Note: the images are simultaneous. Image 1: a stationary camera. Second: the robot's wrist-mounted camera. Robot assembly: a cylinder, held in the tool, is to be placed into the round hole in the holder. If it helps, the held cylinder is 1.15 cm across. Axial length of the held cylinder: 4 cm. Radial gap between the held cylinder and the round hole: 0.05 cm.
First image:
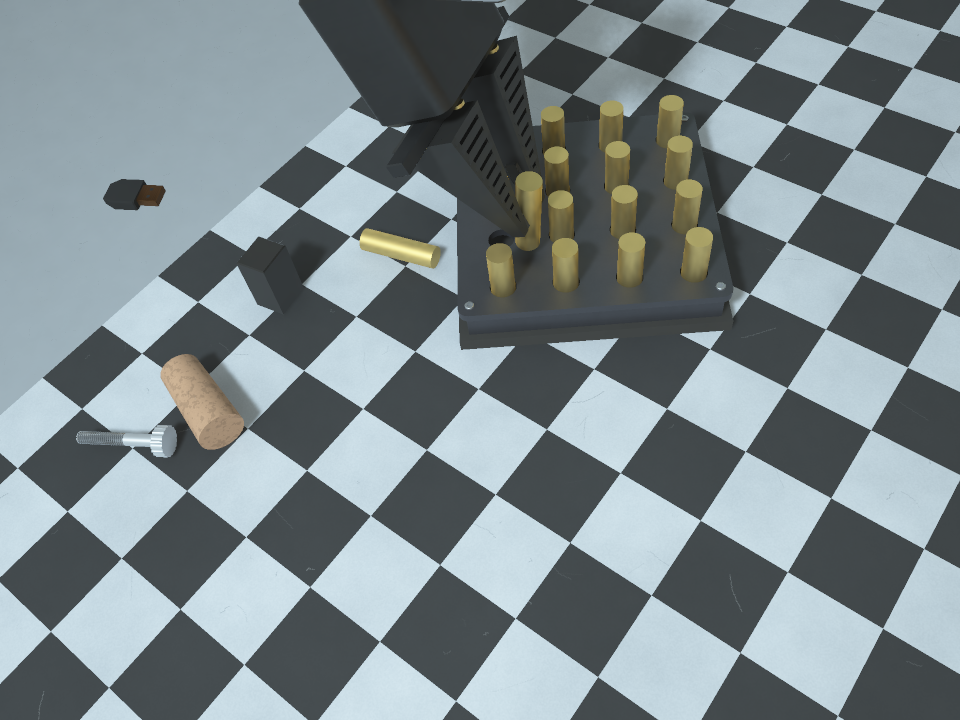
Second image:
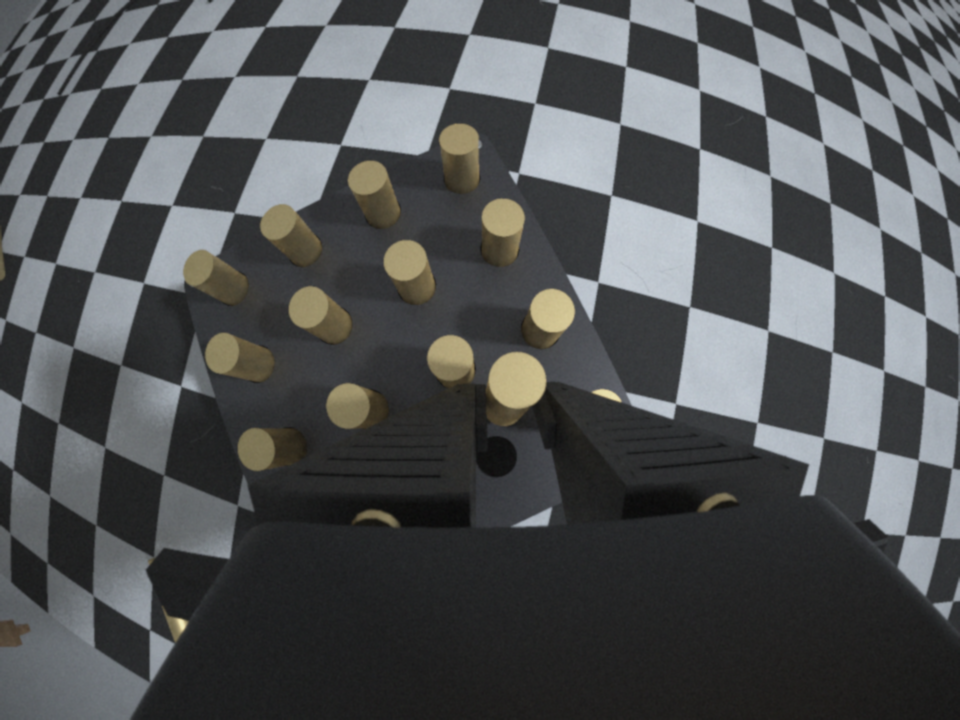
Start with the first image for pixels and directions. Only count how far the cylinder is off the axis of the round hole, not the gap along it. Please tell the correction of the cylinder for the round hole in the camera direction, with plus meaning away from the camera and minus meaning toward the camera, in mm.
+8 mm

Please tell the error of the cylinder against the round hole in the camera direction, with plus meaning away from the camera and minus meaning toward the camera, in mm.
-8 mm

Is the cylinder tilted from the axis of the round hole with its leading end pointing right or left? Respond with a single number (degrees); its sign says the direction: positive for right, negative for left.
-4

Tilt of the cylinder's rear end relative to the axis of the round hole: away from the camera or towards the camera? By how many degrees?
Towards, 3°

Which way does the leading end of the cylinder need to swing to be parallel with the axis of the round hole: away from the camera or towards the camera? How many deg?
Towards, 3°
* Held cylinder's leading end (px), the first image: x=527, y=241
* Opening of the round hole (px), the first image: x=501, y=239
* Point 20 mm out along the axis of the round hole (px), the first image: x=497, y=210
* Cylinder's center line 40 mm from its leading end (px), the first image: x=529, y=182
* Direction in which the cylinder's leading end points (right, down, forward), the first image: [0.03, 0.51, 0.86]
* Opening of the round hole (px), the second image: x=496, y=456
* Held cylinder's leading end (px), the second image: x=503, y=405
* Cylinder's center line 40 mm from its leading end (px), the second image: x=517, y=380
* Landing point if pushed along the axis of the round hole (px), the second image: x=502, y=406
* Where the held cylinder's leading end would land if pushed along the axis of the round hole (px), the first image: x=528, y=249

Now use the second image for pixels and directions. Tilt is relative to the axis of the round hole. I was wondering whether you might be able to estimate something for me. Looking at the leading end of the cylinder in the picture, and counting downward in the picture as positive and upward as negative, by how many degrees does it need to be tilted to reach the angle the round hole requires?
-5°

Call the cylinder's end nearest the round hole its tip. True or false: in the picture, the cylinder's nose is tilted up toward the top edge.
False
